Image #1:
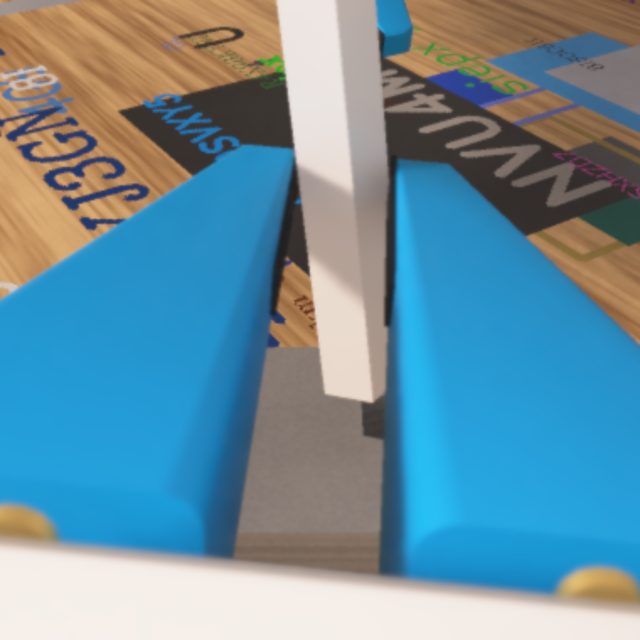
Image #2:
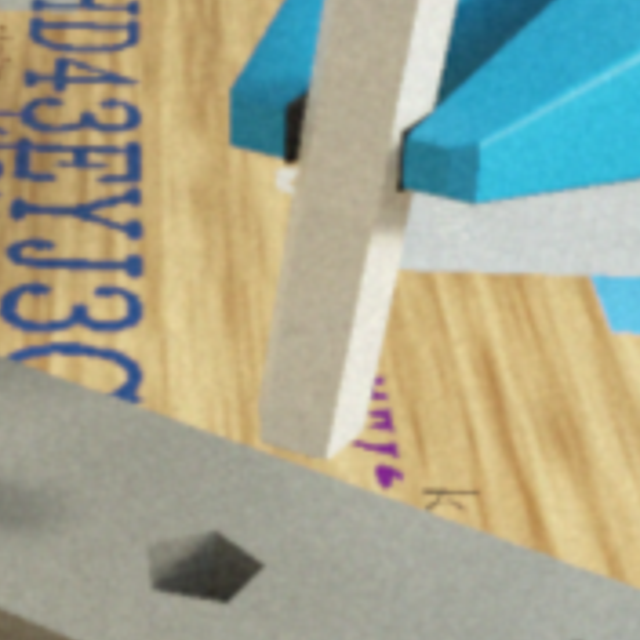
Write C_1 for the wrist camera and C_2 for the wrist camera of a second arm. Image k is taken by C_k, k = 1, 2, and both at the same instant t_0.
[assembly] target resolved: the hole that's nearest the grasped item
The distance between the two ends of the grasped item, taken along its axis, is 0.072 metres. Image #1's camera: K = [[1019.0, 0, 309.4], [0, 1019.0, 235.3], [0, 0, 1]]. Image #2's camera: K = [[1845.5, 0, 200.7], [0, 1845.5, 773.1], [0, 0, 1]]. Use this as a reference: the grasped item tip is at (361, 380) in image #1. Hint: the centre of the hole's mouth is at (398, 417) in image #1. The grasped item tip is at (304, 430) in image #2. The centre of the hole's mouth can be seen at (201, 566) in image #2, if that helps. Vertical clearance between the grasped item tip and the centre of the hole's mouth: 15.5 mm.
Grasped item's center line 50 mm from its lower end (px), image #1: (329, 63)
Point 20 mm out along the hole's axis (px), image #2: (210, 413)
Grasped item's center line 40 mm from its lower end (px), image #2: (370, 80)
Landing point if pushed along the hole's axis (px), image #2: (293, 546)
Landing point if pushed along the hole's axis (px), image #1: (359, 457)
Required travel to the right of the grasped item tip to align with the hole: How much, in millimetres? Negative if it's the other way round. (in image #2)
-10.3
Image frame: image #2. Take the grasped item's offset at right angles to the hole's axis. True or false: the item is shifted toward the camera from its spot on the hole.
False
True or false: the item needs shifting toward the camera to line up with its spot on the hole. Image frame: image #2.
True
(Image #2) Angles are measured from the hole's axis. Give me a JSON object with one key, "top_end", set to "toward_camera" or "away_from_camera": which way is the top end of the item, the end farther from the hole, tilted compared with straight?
{"top_end": "toward_camera"}
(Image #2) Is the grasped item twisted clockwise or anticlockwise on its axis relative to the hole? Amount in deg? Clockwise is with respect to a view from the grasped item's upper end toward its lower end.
Clockwise, 4°
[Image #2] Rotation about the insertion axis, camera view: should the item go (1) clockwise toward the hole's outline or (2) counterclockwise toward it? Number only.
2
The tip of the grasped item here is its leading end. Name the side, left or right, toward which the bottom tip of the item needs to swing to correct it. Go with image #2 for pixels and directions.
right
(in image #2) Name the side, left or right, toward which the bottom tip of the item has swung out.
left
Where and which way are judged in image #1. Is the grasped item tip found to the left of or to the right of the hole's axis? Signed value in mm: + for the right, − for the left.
-6.0
